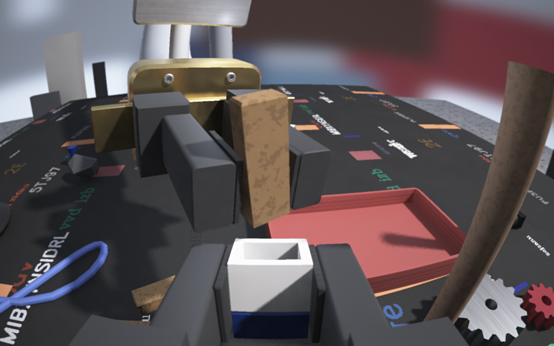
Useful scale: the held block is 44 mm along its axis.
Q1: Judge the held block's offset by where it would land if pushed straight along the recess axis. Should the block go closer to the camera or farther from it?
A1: Closer
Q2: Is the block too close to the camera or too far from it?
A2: Too far
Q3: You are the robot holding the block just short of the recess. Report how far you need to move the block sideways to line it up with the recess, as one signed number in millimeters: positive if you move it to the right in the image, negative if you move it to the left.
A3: +1.4 mm
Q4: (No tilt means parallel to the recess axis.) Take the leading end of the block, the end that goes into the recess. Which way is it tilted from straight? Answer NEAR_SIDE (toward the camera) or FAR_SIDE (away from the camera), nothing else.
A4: FAR_SIDE
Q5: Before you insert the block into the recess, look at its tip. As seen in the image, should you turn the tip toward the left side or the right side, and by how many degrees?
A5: The left side, 3 degrees
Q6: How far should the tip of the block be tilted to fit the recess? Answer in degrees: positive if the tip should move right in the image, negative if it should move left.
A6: -3°
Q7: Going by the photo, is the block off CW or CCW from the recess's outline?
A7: It's off 31° CCW.
